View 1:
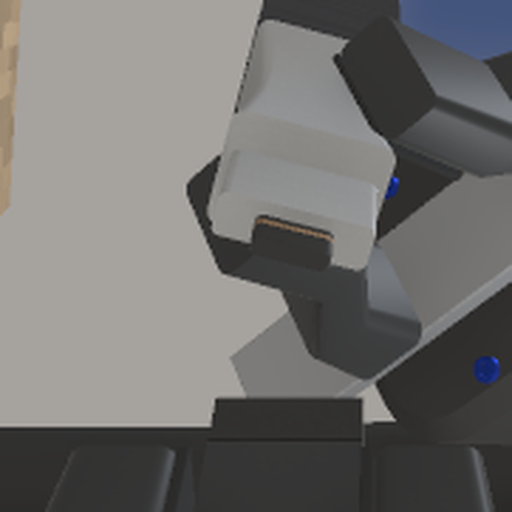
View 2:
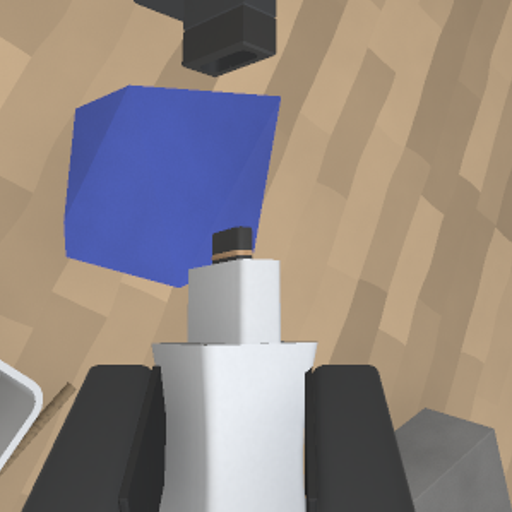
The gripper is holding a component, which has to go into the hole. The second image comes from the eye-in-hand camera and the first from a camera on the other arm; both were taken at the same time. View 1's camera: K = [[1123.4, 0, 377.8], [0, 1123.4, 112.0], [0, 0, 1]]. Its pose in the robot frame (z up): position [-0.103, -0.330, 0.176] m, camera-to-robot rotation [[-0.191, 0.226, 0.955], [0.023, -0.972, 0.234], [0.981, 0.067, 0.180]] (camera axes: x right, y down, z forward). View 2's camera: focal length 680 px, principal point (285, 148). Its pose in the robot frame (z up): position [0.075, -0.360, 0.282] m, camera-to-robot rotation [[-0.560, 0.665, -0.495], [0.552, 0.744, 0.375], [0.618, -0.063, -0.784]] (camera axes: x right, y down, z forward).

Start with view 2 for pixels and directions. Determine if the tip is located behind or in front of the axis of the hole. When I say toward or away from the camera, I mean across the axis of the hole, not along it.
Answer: Behind
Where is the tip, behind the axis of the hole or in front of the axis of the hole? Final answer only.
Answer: Behind
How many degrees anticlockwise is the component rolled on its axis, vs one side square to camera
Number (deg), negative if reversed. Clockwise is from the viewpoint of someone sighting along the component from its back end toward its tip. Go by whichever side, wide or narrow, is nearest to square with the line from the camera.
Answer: -25.9
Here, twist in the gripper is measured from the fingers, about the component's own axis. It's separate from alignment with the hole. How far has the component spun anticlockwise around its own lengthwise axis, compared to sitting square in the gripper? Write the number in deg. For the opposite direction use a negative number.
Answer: -31.1
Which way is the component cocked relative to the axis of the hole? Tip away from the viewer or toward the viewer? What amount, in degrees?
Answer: 0.3 degrees away
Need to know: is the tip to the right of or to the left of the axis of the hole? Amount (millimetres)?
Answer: 1.1 mm right
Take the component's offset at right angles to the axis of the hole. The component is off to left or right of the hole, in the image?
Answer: Right
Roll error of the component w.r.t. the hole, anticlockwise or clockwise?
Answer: Anticlockwise
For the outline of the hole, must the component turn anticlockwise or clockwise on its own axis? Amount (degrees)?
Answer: 16.2 degrees clockwise
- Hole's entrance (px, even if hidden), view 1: (290, 422)
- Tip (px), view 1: (290, 254)
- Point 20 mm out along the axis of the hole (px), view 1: (302, 308)
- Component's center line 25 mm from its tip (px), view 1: (304, 158)
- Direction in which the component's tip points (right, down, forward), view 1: [-0.01, 0.44, -0.90]
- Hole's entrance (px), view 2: (228, 62)
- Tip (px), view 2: (231, 230)
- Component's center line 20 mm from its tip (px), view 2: (231, 363)
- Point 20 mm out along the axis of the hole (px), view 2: (225, 183)
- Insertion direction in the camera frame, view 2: [0.00, -0.97, 0.25]
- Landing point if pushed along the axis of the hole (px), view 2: (234, 69)
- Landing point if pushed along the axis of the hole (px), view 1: (271, 399)
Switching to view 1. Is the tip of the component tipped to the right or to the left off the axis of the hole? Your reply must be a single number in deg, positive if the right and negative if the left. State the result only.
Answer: -0.6
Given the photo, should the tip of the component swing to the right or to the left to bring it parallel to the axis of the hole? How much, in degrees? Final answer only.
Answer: 0.6 degrees right
